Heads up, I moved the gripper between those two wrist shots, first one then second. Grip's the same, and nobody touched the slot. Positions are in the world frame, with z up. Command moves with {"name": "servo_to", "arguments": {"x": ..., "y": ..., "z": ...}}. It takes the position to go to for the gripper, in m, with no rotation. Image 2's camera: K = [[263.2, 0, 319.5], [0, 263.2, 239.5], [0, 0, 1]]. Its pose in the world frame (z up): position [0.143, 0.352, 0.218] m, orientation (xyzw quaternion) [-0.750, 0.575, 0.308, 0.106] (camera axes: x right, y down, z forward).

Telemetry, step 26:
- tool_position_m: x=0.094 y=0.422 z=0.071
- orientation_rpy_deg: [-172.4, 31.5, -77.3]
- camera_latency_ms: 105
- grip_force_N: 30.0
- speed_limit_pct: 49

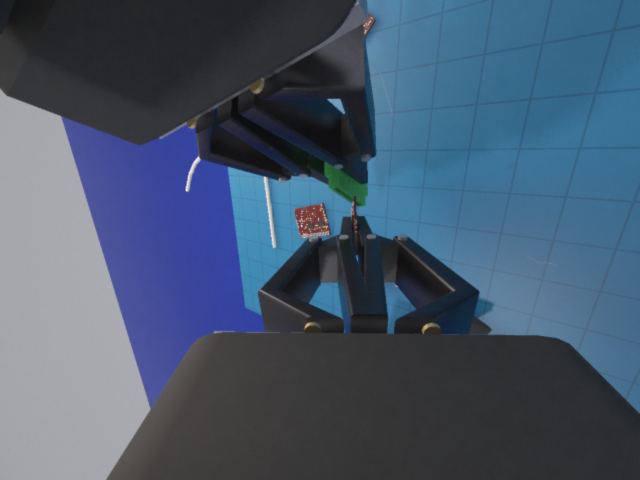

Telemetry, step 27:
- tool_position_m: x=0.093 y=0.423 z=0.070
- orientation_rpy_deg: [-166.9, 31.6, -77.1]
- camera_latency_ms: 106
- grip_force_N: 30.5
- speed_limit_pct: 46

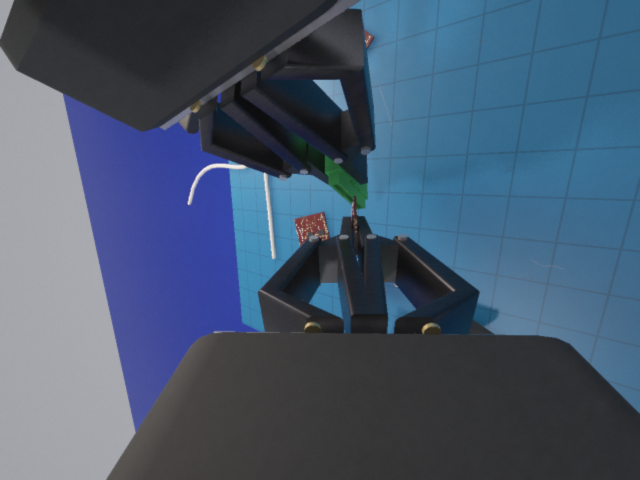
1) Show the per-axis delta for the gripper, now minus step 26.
x=-0.001 y=0.001 z=-0.001

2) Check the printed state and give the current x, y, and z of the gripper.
x=0.093 y=0.423 z=0.070

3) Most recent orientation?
[-166.9, 31.6, -77.1]
